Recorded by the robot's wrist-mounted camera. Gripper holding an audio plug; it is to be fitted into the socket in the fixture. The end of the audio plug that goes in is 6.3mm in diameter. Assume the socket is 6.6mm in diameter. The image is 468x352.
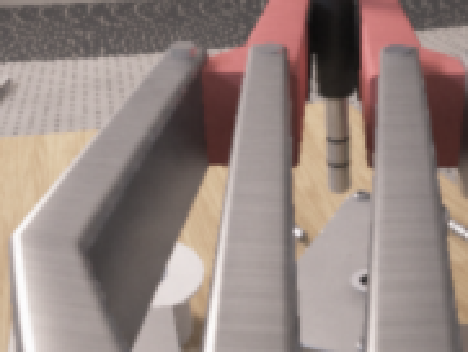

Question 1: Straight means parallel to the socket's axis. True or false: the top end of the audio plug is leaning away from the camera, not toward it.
False
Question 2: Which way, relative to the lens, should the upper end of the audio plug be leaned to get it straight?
Away from the lens
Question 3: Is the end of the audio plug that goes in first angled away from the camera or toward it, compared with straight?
away
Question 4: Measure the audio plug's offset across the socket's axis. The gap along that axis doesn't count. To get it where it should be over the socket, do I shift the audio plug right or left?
right
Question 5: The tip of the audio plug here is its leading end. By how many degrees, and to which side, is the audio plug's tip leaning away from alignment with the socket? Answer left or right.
2 degrees, right
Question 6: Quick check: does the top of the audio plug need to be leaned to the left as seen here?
No.
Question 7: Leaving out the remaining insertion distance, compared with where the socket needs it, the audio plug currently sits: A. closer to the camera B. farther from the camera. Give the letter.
A
